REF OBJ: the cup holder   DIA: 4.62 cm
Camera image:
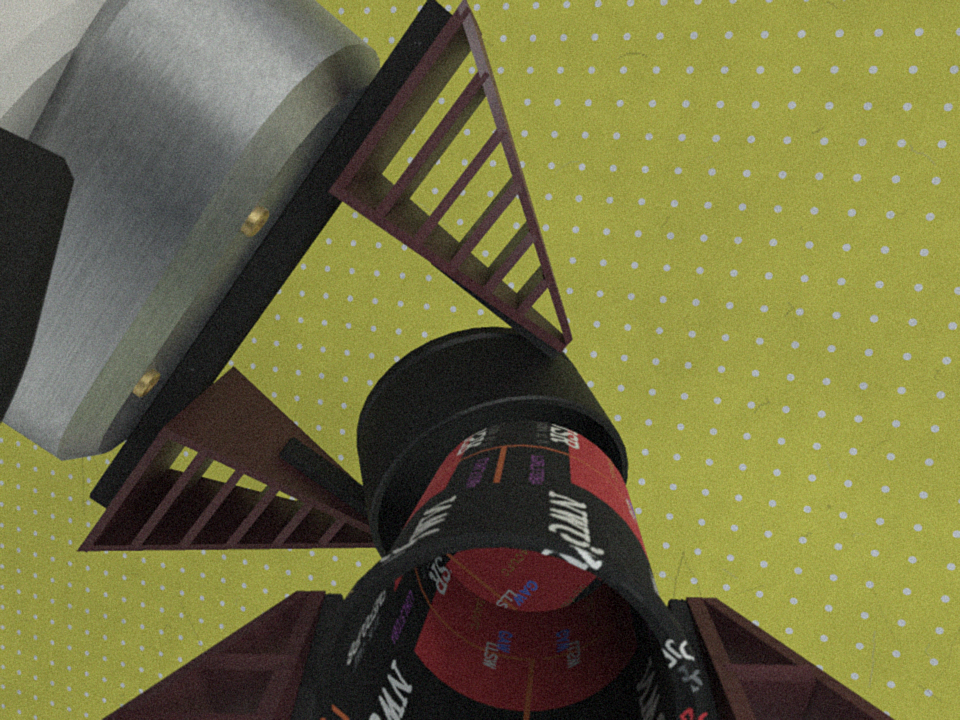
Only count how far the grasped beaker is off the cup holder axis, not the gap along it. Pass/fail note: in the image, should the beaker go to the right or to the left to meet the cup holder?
To the left
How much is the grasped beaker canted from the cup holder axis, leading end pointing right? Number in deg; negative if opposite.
13
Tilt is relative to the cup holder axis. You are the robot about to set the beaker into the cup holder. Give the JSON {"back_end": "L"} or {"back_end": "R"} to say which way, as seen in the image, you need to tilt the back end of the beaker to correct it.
{"back_end": "R"}
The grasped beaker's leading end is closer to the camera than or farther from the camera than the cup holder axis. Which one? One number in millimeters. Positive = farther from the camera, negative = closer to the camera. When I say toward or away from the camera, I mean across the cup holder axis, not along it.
-9.1
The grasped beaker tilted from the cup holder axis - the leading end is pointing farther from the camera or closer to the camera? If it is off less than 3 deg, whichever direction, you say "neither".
Farther
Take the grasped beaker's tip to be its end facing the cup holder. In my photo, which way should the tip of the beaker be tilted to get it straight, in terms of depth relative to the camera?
Toward the camera
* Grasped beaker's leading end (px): [528, 519]
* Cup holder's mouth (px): [504, 505]
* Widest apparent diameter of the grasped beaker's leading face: 207 px
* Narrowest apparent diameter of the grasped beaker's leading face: 190 px
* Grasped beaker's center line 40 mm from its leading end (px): [507, 687]
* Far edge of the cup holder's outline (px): [534, 575]
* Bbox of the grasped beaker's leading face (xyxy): [427, 421, 632, 613]
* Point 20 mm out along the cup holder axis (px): [540, 596]
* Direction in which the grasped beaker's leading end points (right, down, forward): [0.12, -0.18, 0.98]
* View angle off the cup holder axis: 49 deg
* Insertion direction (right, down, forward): [-0.25, -0.54, 0.80]
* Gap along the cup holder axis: 12.5 mm
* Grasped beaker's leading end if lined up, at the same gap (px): [526, 559]
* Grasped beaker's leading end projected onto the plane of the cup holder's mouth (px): [505, 466]
